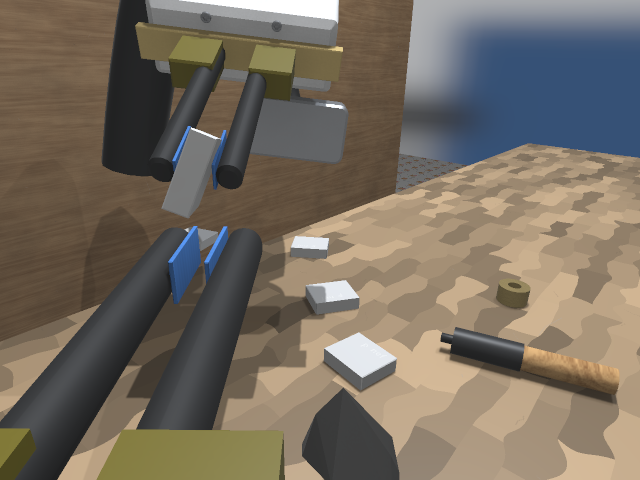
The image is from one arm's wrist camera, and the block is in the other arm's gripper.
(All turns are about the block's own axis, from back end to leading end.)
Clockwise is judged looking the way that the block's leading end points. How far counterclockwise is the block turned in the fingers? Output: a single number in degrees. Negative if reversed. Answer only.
+16

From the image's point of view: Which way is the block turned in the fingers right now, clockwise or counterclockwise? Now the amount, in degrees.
Clockwise, 16°

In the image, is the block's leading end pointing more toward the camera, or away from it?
Toward

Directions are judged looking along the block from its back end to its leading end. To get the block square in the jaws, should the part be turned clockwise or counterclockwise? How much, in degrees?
Clockwise, 16°

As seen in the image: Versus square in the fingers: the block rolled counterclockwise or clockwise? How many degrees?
Clockwise, 16°
